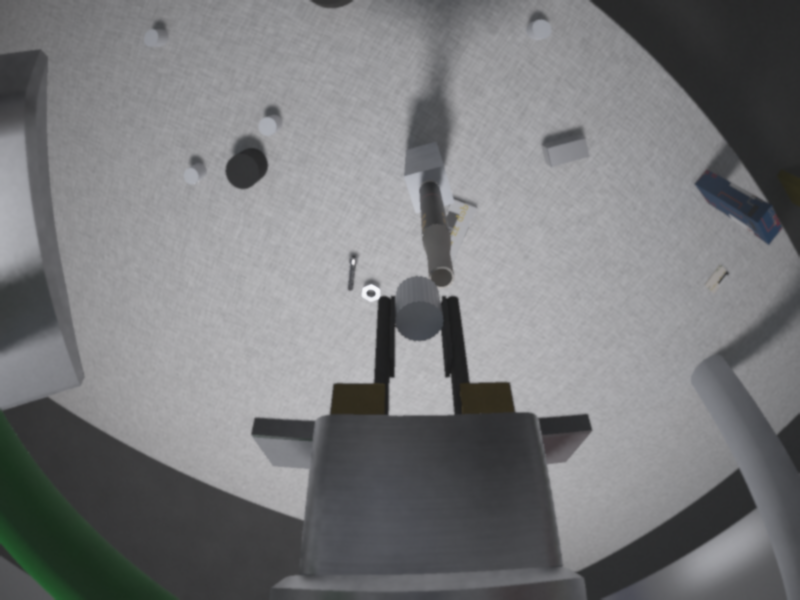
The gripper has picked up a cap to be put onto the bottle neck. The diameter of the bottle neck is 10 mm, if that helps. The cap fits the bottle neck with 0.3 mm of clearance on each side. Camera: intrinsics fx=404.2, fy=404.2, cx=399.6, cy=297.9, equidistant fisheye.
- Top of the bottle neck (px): [441, 277]
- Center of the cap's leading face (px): [417, 295]
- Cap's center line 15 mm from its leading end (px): [419, 317]
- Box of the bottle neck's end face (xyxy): [428, 266, 454, 289]
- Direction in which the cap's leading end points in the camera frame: [0.00, -0.50, 0.87]
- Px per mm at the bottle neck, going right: 2.6
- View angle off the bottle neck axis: 30°
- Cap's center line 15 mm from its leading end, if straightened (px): [417, 319]
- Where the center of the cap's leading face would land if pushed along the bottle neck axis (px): [417, 279]

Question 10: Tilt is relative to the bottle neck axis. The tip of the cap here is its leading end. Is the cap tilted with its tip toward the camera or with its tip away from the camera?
It's tilted 2° with its tip away from the camera.

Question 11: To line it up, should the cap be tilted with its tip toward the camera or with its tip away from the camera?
Tilt it 2° with its tip toward the camera.

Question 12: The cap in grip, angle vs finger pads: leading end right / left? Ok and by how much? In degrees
0°
